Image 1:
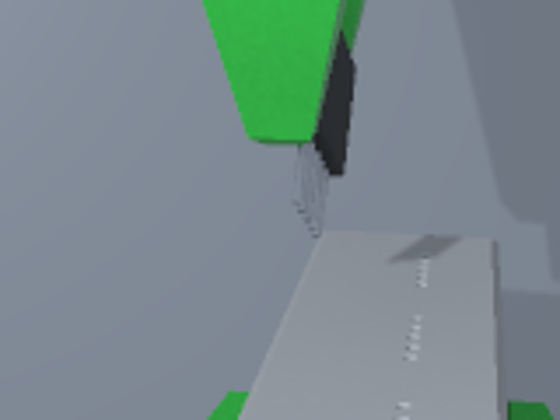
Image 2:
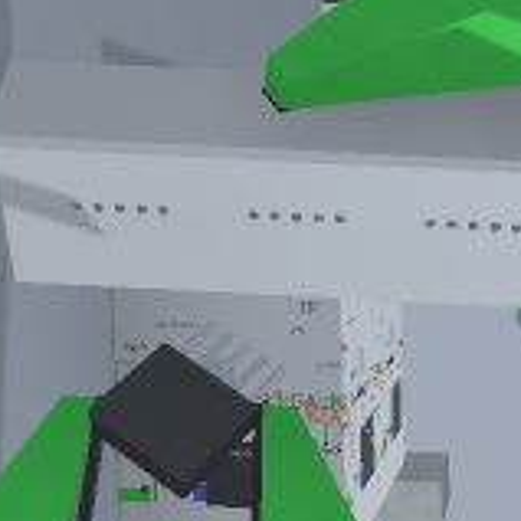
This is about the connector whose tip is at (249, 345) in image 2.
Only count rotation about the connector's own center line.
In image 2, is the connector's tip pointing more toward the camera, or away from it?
away
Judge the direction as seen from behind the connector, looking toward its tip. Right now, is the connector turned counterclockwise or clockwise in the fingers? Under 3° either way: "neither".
clockwise
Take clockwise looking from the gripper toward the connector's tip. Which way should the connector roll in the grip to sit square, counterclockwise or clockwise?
counterclockwise
